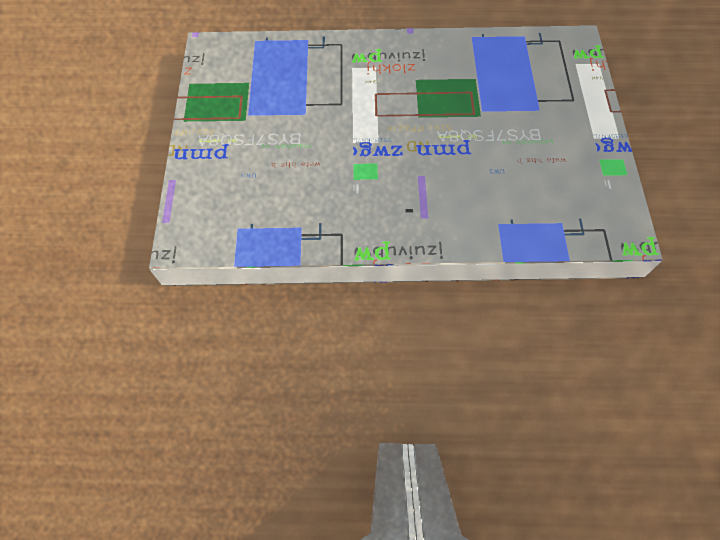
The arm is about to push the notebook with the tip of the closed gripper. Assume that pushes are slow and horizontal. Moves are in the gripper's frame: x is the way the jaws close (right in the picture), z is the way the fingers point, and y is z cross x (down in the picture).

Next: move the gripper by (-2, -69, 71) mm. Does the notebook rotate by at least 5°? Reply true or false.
false
